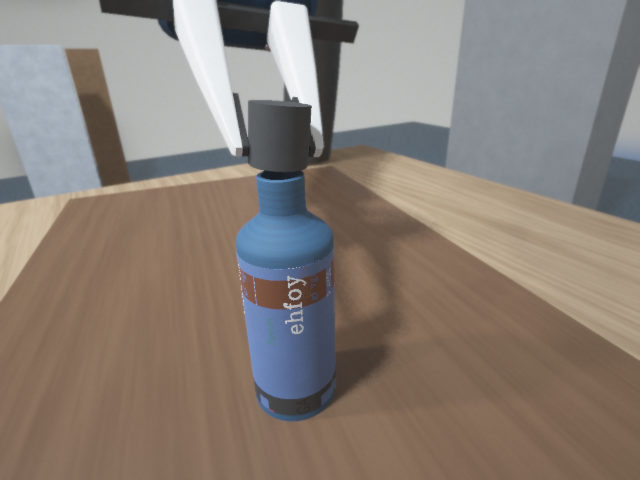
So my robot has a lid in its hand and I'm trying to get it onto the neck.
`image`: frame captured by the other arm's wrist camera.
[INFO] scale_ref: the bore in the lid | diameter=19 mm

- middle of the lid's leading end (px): (278, 164)
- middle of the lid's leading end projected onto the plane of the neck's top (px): (278, 171)
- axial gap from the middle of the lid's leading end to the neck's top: 0.26 cm
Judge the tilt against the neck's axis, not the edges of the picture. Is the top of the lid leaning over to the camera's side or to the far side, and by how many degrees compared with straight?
To the far side, 1.7 degrees.
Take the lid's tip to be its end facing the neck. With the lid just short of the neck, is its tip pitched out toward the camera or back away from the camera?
Out toward the camera
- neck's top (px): (280, 174)
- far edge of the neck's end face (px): (279, 167)
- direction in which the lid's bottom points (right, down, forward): [-0.08, 0.92, 0.38]
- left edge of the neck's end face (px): (256, 175)
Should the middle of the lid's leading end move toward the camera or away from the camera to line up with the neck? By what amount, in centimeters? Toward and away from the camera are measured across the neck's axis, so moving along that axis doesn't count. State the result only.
toward, 0.36 cm
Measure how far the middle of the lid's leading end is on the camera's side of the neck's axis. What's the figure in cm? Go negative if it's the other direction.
-0.36
